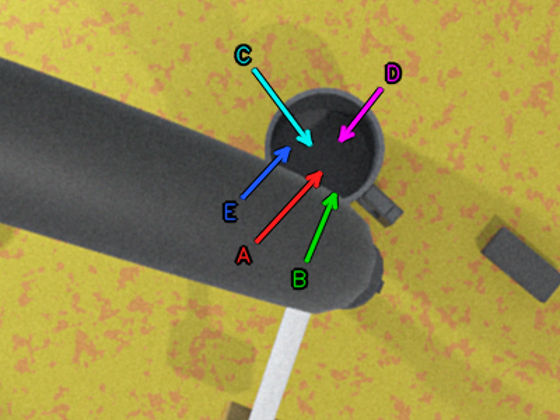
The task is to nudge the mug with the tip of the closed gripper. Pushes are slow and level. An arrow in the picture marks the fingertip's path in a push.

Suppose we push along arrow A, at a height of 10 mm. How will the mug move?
It slides along with almost no turn.
